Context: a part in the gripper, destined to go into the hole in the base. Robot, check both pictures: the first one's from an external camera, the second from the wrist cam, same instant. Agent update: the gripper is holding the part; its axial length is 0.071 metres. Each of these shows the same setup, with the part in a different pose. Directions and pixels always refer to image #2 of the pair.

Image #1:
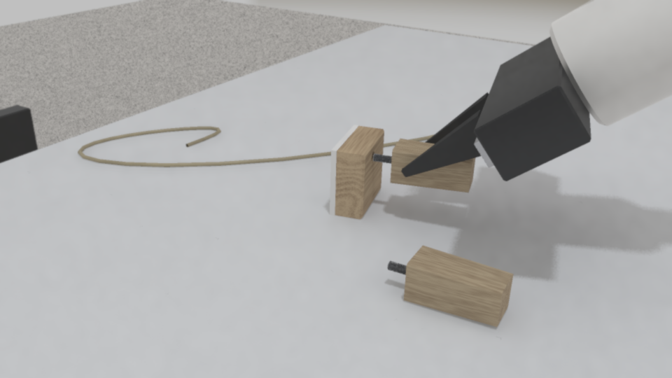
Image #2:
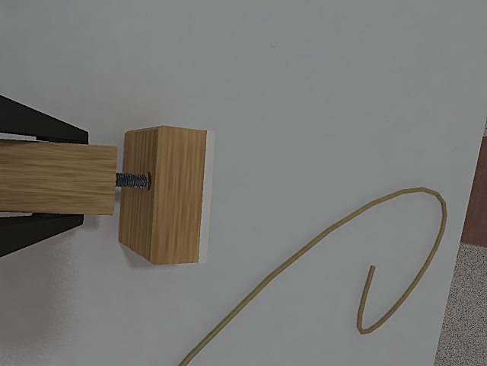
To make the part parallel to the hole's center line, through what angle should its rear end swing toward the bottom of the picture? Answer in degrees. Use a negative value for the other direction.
0.0
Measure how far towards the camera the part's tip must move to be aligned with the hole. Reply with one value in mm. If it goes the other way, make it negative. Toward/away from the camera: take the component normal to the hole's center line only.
0.0
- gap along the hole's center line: 0.8 mm

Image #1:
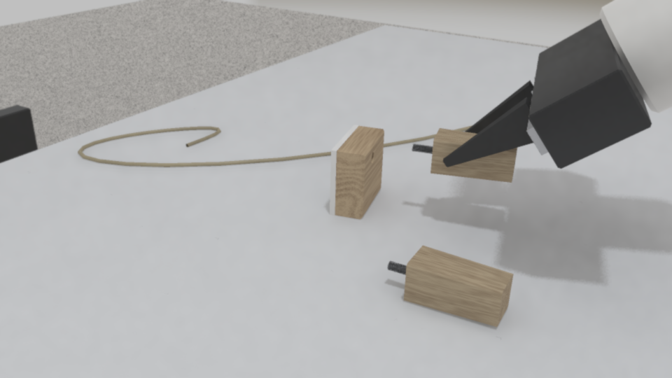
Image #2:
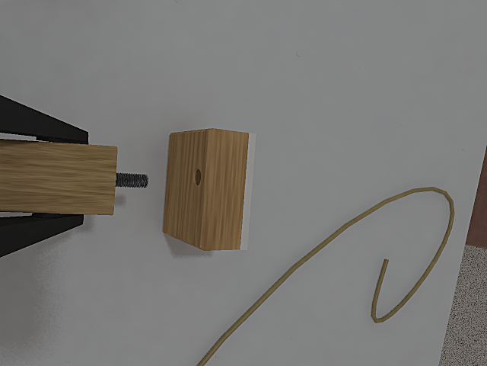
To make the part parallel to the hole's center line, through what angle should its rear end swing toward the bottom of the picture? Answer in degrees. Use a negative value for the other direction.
-0.4
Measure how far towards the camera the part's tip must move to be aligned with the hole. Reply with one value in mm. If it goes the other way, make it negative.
-10.7
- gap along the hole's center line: 28.2 mm

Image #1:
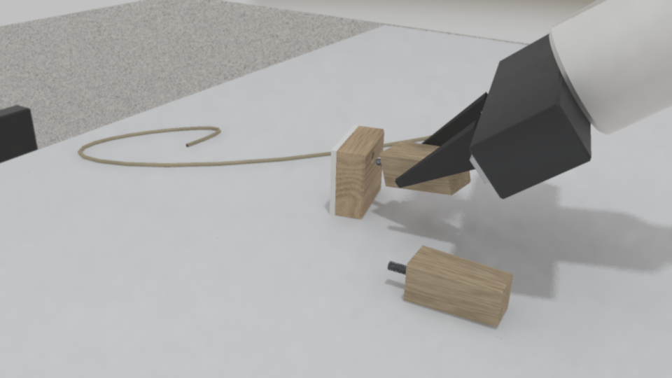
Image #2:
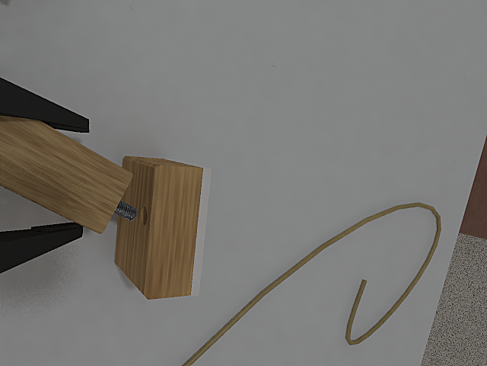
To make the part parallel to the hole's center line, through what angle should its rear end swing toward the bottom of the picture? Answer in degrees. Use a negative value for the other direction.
+23.5
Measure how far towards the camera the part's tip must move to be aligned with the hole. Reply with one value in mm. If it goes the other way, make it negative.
+2.6
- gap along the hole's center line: 3.7 mm

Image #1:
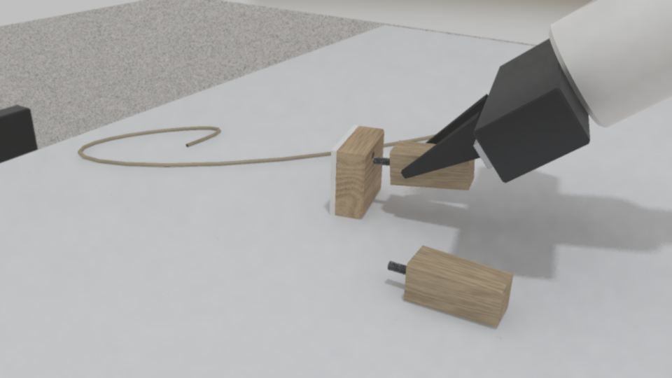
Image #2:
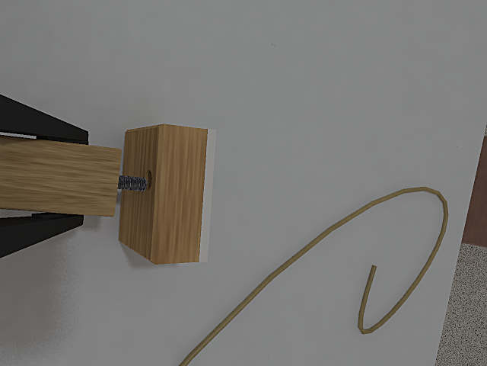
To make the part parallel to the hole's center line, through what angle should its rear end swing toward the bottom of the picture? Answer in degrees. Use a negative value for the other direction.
+2.7
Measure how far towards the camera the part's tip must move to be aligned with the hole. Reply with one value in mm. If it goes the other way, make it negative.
+3.5
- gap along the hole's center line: 0.4 mm
